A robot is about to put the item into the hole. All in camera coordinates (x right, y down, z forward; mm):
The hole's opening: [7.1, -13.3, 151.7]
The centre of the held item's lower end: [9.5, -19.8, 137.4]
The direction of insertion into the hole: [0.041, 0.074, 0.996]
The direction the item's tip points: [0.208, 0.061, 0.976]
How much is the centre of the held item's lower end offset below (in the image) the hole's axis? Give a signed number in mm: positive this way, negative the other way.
-5

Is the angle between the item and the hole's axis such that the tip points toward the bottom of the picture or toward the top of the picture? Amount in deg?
Up, 1 degree

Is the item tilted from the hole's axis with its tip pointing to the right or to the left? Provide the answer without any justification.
Right

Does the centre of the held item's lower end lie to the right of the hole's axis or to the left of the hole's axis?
Right
